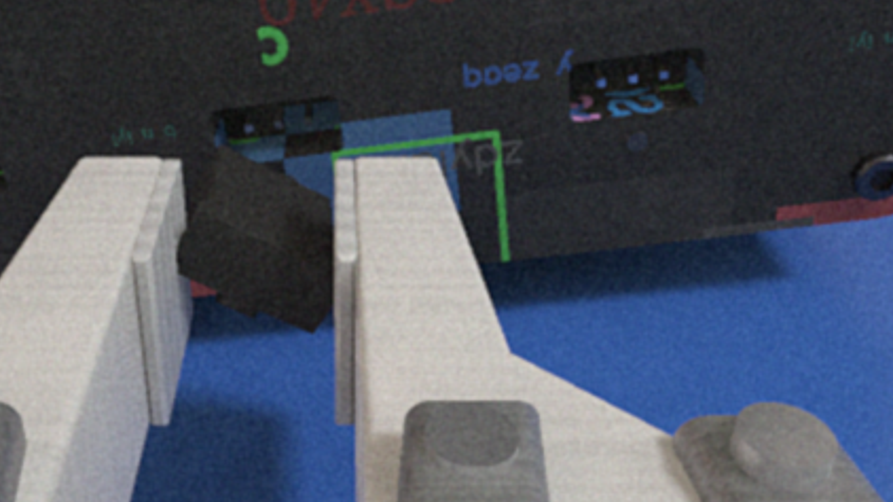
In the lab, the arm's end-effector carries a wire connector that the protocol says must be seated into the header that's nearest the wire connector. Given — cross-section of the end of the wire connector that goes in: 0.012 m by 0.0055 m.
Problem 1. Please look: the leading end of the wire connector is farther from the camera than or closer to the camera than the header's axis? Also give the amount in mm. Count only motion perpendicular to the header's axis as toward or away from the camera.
2.6 mm farther
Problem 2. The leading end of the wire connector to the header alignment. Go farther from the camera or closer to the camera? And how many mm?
2.6 mm closer
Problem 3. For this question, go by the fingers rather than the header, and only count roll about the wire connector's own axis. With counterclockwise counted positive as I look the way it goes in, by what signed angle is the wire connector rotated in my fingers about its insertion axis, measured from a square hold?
-30°
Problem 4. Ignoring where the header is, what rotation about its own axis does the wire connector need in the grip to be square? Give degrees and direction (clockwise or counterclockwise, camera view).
30° counterclockwise
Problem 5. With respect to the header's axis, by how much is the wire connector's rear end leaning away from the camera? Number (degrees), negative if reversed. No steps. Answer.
-2
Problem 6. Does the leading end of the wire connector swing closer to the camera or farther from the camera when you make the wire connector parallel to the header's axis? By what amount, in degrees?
2 deg closer
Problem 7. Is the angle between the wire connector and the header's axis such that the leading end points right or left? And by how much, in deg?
3 deg left
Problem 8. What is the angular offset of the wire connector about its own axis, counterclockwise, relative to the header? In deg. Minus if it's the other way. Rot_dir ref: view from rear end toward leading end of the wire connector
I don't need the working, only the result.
-39
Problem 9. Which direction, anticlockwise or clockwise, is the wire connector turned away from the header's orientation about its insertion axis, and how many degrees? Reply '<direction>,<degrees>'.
clockwise,39
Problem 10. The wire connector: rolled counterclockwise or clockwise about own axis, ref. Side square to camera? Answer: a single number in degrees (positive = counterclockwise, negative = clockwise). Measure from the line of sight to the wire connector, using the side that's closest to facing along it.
-26
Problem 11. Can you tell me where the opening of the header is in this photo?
(277, 131)
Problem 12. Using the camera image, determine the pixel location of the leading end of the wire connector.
(262, 193)
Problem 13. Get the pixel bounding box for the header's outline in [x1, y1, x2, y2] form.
[207, 94, 345, 167]
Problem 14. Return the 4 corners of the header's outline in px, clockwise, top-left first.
(207, 111), (336, 94), (345, 151), (221, 167)
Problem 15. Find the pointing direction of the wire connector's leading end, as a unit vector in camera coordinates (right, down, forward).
[-0.04, -0.47, 0.88]
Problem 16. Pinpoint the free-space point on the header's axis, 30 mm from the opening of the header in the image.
(248, 313)
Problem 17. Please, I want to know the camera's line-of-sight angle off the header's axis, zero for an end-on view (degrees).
26
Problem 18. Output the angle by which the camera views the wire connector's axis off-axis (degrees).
28
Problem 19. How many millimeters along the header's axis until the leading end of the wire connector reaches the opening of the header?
8.1 mm
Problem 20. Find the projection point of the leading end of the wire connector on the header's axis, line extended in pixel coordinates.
(271, 170)
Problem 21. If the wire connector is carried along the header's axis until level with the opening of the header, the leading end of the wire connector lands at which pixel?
(269, 153)
